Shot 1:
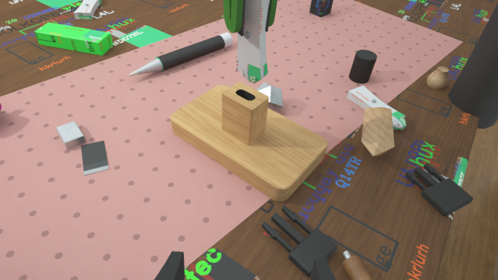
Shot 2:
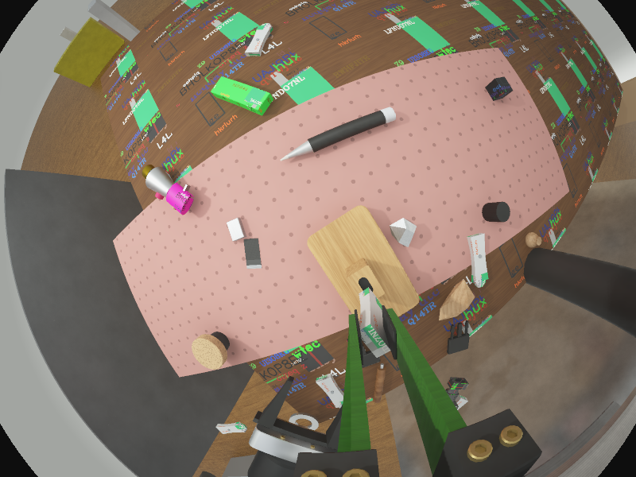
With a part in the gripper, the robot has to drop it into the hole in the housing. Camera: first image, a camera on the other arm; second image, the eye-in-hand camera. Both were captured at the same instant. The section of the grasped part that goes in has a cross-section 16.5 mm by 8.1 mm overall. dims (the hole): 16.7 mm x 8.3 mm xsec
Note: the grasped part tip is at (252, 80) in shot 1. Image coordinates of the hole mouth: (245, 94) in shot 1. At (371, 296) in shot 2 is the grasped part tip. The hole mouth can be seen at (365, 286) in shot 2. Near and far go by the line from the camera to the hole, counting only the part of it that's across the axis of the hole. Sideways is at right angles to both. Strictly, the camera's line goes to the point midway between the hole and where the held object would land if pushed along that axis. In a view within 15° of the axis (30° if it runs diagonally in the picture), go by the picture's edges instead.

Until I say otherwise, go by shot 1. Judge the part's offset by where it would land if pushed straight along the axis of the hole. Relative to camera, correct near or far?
Far

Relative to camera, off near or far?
Near

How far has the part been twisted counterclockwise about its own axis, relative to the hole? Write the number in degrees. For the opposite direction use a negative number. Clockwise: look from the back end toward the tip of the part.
4

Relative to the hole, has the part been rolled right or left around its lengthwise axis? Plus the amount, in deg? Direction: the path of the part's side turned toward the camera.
right, 4°

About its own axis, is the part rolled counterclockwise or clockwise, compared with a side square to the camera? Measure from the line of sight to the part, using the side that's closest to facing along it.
clockwise

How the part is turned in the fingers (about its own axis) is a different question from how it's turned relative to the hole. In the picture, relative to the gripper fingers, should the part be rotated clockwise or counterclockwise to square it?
It should be rotated clockwise.

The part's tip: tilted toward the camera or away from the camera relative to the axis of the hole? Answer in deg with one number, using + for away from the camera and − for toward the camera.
5

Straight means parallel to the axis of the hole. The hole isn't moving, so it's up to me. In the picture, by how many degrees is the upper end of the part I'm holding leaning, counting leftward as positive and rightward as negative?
4°

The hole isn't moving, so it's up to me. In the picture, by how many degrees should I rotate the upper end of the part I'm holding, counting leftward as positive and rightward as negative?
-4°

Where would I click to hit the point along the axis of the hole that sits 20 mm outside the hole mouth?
(246, 71)

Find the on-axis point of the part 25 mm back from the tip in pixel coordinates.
(251, 50)

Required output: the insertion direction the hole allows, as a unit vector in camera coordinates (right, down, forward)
[-0.06, 0.72, 0.70]

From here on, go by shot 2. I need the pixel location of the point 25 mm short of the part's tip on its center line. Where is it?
(372, 310)

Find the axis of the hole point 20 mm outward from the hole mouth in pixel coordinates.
(368, 293)

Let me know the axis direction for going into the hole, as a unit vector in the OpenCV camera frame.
[0.10, -0.09, 0.99]

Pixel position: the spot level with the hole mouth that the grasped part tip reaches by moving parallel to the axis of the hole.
(368, 290)

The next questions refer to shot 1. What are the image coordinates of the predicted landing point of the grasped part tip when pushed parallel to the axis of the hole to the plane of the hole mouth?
(250, 97)
